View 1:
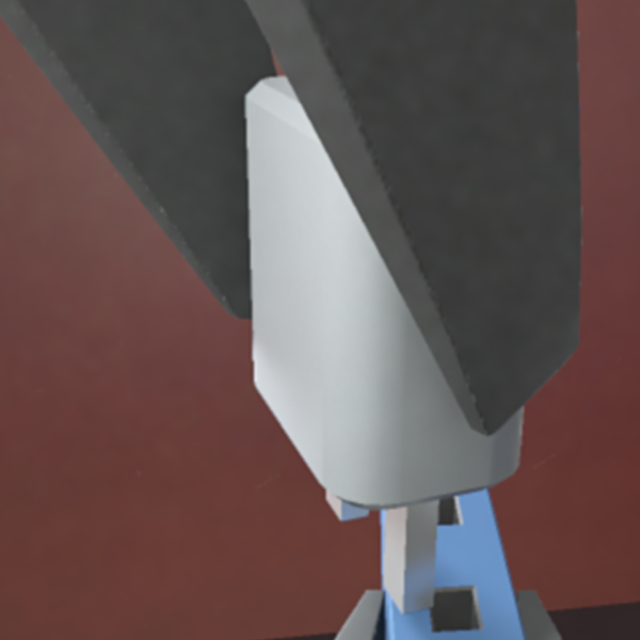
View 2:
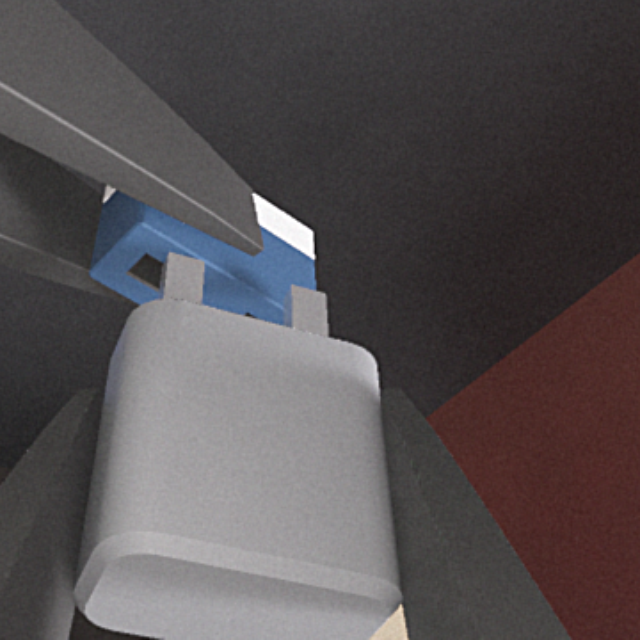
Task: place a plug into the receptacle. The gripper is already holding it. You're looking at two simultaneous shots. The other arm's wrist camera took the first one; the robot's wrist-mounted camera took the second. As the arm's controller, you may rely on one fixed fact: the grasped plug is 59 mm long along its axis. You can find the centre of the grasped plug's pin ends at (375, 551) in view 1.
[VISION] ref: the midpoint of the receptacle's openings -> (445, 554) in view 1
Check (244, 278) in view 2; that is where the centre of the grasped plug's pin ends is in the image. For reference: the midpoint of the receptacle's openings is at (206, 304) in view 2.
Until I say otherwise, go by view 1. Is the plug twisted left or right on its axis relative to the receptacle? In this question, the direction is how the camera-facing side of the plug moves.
right
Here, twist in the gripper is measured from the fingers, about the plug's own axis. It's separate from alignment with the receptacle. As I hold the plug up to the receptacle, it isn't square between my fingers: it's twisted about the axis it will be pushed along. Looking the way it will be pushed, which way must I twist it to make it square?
Counterclockwise
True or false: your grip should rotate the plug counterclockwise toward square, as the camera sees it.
True
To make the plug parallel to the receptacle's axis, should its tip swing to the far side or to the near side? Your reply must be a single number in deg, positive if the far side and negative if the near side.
1
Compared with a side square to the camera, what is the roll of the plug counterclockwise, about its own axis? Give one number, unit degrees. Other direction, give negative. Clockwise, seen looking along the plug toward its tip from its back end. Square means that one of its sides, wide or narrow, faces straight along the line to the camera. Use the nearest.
22
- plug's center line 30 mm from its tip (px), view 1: (380, 341)
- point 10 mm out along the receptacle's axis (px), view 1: (446, 489)
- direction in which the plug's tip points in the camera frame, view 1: [-0.06, 0.92, 0.39]
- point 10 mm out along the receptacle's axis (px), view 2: (204, 346)
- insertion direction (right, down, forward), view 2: [0.01, -0.61, 0.79]
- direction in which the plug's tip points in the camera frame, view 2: [0.02, -0.65, 0.76]
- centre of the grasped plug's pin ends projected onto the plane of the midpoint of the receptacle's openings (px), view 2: (244, 277)
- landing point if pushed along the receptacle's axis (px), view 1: (375, 553)
